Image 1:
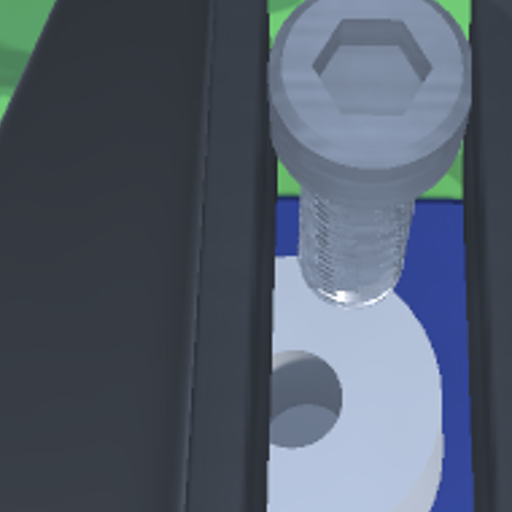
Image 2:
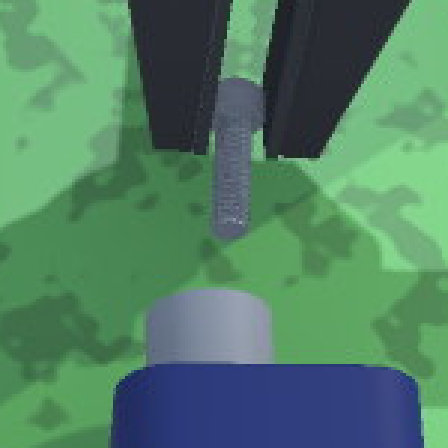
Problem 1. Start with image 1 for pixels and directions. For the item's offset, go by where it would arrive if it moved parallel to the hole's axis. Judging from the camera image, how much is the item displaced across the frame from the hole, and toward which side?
4 mm toward the right
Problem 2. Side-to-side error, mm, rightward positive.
4 mm
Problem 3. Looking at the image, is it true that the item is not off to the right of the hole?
No
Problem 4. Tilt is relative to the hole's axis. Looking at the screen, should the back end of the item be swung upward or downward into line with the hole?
downward
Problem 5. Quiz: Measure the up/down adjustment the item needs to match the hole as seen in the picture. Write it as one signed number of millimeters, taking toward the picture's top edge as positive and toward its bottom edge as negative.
-4 mm
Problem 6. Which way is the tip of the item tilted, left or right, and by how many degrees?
Left, 5 degrees
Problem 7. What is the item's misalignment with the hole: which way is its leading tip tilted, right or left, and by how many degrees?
Left, 5 degrees
